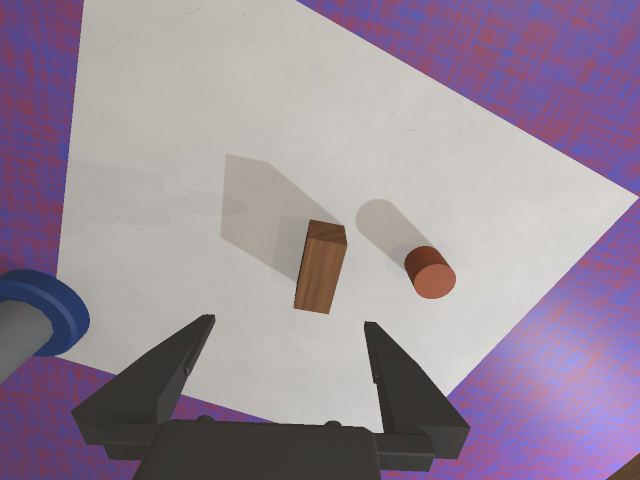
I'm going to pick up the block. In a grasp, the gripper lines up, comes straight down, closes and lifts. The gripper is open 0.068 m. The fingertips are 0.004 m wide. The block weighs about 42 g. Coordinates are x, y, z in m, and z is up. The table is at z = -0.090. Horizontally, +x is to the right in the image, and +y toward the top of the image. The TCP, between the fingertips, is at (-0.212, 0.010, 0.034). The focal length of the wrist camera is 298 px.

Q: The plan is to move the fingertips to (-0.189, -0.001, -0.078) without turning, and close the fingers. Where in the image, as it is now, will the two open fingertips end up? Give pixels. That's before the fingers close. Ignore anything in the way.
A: (290, 236) and (374, 240)

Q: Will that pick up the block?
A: Yes.

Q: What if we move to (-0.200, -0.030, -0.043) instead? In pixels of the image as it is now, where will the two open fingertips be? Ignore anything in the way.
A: (273, 291) and (364, 295)

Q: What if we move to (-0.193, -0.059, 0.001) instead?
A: (276, 366) and (379, 371)
